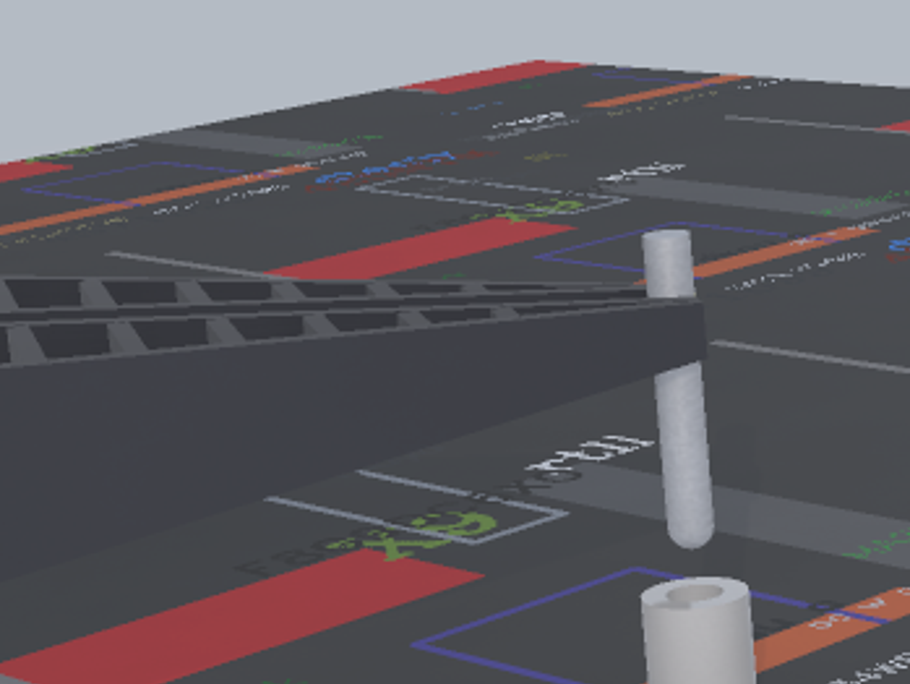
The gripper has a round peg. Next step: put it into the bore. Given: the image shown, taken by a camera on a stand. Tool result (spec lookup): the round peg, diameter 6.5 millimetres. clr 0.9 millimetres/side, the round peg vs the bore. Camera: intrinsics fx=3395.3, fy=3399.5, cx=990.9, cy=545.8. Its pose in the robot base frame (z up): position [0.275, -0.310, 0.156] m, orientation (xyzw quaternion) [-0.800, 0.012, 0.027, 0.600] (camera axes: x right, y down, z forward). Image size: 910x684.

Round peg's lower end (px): (692, 547)
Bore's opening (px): (694, 593)
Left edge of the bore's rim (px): (665, 595)
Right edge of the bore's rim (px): (724, 590)
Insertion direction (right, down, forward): [0.06, 0.96, 0.28]
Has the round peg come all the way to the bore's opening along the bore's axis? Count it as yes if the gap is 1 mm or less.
No
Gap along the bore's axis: 6.4 mm
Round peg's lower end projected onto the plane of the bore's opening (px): (696, 591)
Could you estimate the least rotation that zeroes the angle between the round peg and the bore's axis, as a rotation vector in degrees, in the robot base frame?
[0, 0, 0]
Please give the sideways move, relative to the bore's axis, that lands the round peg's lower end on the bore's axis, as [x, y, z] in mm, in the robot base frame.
[-0.2, -0.7, 0.0]
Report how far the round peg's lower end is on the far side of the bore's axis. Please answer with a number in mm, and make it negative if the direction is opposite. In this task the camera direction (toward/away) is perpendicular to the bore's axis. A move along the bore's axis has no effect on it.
+0.7
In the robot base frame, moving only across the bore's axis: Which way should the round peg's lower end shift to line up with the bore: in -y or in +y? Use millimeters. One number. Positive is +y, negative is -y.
-0.7
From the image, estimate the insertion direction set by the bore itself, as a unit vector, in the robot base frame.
[0.00, 0.00, -1.00]
